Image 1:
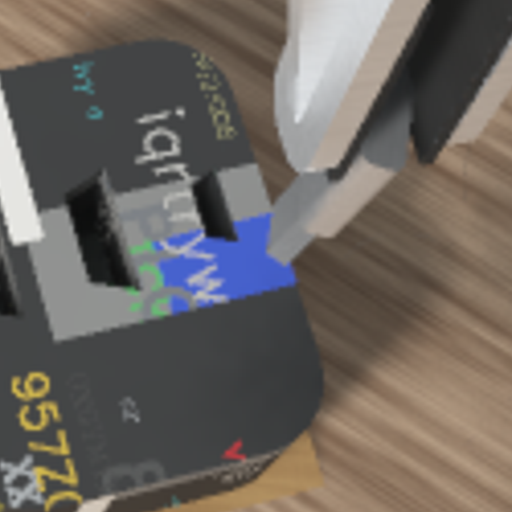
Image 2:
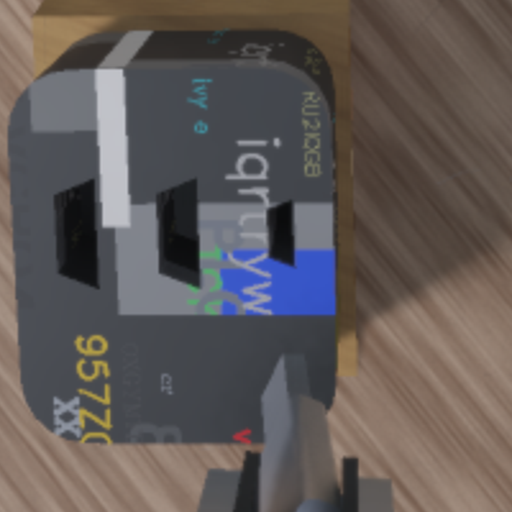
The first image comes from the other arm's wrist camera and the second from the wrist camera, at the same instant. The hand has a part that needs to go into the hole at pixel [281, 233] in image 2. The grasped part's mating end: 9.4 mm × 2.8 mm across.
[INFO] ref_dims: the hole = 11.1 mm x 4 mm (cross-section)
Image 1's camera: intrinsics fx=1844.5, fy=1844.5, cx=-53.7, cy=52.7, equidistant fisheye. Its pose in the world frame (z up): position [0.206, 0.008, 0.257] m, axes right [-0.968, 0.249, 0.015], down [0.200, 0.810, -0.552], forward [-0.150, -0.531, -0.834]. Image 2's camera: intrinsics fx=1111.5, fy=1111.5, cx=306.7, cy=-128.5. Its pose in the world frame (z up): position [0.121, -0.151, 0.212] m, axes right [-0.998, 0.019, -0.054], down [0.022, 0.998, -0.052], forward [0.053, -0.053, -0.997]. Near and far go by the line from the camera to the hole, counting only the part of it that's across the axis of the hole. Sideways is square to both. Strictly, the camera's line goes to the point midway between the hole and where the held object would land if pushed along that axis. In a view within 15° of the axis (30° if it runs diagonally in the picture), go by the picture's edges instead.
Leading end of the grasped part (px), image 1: (279, 231)
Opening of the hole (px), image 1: (212, 207)
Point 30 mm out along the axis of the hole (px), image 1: (255, 124)
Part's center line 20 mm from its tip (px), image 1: (336, 170)
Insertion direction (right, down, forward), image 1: [-0.05, 0.42, 0.90]
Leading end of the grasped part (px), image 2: (281, 378)
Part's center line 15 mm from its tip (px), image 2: (288, 441)
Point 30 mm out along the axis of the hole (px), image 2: (264, 327)
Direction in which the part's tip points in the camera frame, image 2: [-0.09, -0.09, 0.99]
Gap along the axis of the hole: 21.6 mm
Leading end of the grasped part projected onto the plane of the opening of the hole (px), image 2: (290, 304)
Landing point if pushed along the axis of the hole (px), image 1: (245, 284)

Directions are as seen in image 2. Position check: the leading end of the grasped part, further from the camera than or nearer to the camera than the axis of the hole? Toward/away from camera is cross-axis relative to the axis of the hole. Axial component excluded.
Further

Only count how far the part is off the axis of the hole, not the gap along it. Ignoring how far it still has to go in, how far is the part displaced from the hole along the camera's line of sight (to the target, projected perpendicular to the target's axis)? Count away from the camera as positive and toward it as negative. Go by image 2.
+11.6 mm

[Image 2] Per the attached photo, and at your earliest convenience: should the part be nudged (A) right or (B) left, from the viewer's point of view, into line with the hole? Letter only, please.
B

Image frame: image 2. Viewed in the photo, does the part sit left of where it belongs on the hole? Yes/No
No

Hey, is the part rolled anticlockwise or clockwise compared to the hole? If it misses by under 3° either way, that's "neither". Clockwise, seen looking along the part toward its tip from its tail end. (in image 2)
Clockwise

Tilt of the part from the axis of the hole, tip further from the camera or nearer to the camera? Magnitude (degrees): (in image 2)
1° further

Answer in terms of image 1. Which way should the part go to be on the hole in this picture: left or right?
left
